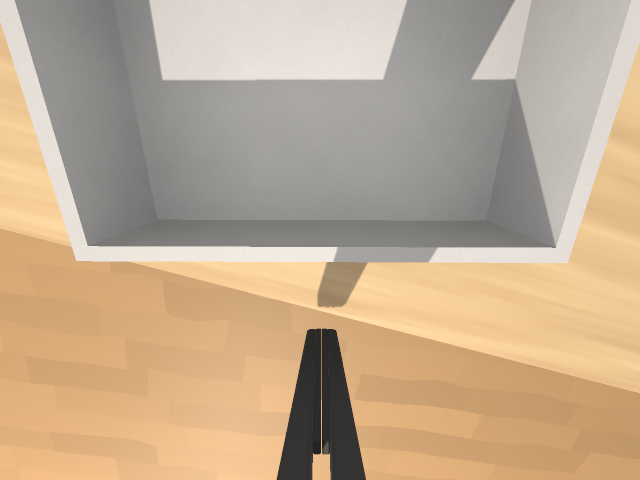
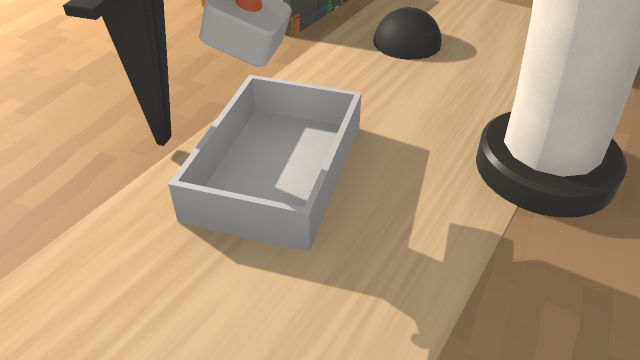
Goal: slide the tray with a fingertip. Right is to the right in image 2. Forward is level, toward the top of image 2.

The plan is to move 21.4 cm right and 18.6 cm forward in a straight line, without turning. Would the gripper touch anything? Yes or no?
Yes
